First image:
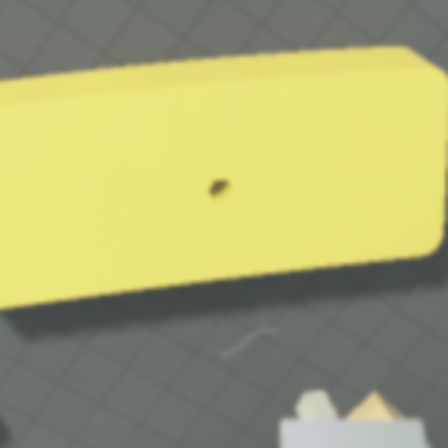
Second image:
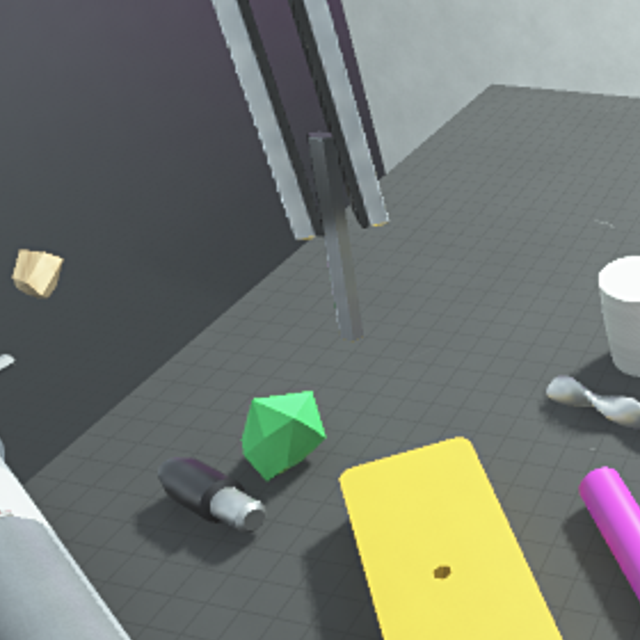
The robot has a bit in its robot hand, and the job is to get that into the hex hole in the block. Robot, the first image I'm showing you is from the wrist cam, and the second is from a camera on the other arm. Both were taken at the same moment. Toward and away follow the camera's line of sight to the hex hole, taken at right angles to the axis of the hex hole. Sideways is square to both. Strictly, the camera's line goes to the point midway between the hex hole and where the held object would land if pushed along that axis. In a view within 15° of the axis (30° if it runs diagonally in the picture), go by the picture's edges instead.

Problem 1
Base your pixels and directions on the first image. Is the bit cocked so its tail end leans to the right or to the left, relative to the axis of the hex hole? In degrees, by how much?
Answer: Unclear from this view: probably between 33 deg left and 9 deg right. A closer look or another angle would help.

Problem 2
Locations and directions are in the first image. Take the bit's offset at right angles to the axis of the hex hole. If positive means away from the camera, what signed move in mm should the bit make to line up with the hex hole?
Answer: -1.6 mm

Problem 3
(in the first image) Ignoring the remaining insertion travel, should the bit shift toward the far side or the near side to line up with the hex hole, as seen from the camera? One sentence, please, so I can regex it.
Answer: It should shift toward the near side.

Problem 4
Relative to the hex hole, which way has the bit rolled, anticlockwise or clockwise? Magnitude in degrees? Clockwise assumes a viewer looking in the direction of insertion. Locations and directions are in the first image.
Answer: Unclear from this view: probably between 20 deg clockwise and 9 deg anticlockwise. I'd look again from closer, or from another side.

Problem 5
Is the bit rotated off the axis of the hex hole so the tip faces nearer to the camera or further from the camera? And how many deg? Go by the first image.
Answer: Hard to tell from this view: probably between 3 deg nearer and 40 deg further. A closer look or another angle would help.

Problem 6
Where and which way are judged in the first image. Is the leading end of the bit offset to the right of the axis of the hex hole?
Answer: No

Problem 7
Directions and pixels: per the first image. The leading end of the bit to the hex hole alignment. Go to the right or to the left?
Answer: Right

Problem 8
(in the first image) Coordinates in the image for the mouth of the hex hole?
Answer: (220, 190)

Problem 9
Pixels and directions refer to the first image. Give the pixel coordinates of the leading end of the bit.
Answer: (314, 406)

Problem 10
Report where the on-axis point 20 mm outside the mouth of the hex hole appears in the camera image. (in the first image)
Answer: (244, 232)

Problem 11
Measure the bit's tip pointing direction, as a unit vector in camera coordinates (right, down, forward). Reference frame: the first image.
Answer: [-0.16, -0.43, 0.89]

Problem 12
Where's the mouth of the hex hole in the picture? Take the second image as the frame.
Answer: (442, 572)

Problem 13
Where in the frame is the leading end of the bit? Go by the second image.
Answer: (352, 336)

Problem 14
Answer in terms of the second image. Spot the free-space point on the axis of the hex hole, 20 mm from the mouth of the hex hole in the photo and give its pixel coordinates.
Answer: (424, 517)

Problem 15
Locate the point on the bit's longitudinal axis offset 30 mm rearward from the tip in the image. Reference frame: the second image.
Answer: (327, 176)

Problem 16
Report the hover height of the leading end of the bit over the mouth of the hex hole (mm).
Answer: 70.1 mm

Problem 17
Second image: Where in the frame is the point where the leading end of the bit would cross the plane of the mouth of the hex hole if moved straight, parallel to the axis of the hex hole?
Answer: (430, 570)

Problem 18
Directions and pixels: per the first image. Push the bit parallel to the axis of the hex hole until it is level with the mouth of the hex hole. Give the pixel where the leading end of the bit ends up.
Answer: (211, 204)

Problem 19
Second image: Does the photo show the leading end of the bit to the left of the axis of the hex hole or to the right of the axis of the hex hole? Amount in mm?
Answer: Left, 2.6 mm

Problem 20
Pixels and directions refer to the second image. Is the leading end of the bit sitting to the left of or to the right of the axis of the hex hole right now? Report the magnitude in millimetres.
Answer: Left, 2.6 mm
